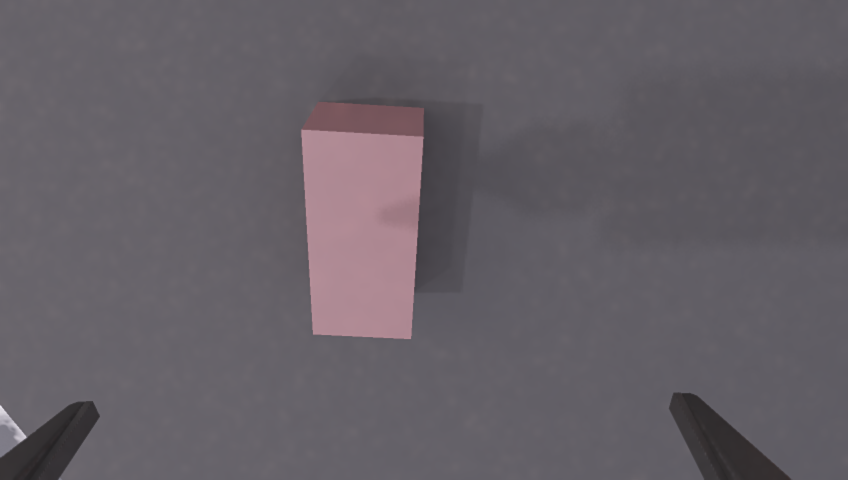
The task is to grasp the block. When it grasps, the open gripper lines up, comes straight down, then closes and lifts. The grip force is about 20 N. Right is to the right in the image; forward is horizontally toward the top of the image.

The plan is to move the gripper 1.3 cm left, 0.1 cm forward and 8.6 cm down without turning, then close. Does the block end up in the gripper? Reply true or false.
true

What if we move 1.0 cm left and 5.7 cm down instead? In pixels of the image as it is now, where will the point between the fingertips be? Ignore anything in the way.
(358, 244)

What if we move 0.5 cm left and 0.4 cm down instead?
(355, 386)

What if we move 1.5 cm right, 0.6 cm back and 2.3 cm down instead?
(456, 346)

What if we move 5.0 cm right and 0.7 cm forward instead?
(661, 374)

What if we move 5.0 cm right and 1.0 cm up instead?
(675, 450)

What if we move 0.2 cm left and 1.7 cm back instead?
(376, 463)
